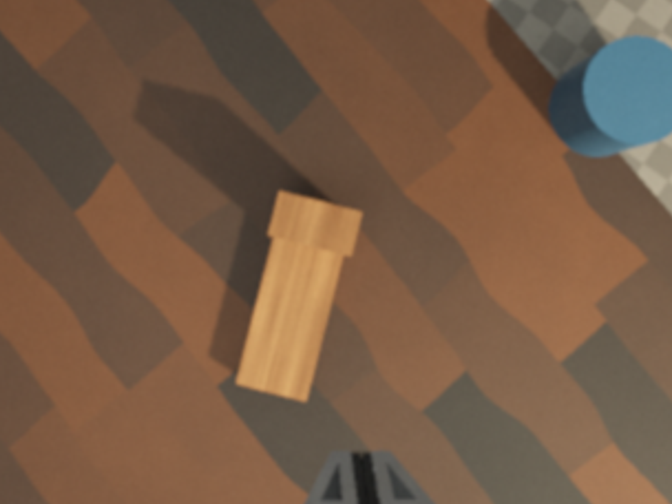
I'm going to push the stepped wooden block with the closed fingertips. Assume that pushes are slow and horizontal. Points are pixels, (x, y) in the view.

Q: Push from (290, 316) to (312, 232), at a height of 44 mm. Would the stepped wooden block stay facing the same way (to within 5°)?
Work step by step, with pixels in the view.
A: In the view, it goes mostly up.
The center of mass is at (302, 271). Projected to the push's height, it's at (301, 275).
The push's line passes through the center of mass.
Pushing up, through the center of mass, slides it with almost no turn.
Answer: Yes
